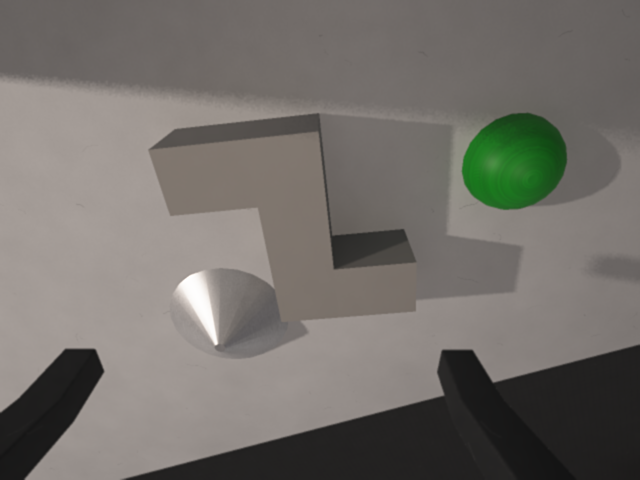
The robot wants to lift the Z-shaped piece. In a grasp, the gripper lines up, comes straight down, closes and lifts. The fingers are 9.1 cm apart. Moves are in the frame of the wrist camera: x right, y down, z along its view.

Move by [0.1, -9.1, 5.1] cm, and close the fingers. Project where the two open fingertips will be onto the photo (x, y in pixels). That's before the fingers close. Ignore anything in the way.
[174, 93] and [402, 92]

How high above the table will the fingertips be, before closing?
1.0 cm

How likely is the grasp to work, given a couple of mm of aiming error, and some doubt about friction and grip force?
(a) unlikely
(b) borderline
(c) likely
a

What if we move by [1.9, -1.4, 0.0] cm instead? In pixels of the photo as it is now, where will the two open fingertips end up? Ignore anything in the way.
[170, 310] and [509, 310]

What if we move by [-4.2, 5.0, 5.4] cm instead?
[71, 440] and [294, 441]
